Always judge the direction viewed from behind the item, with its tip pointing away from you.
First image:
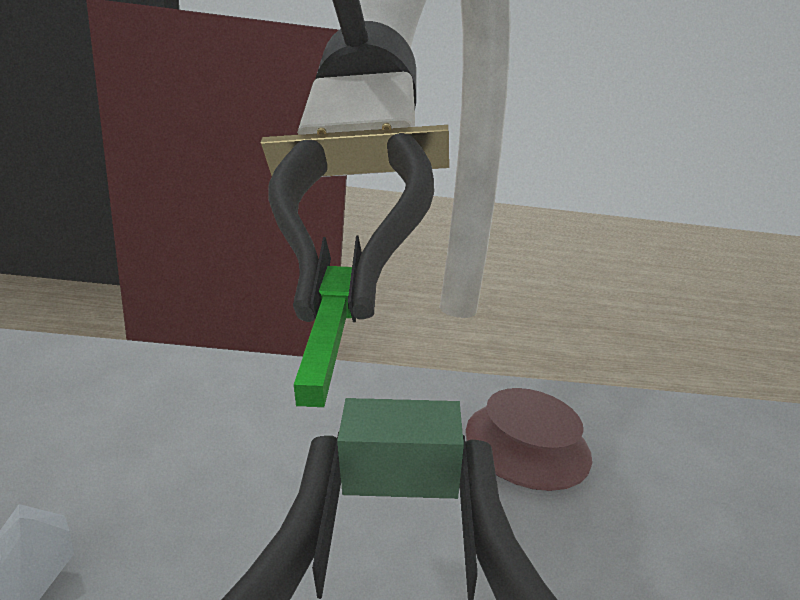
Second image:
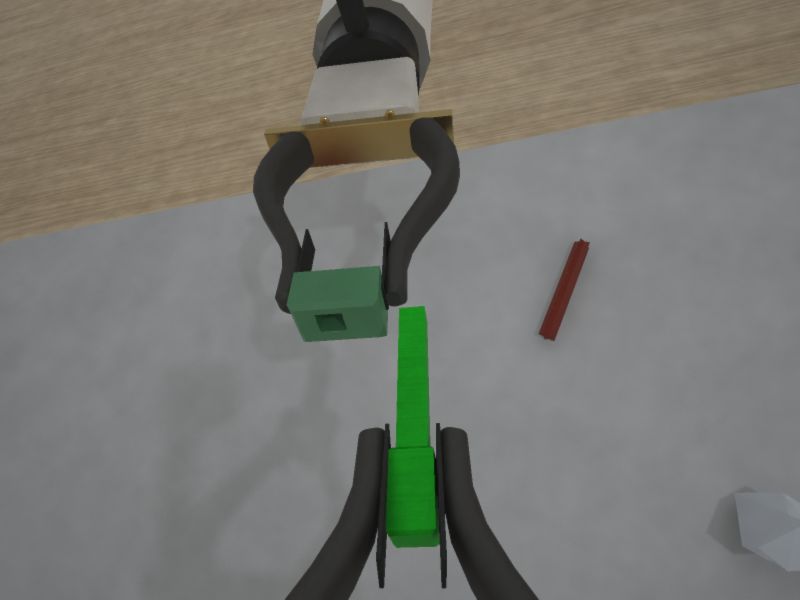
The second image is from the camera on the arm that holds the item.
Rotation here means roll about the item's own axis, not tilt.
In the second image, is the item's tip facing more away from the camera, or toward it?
Away
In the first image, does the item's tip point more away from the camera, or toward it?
Toward
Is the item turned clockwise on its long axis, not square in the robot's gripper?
No
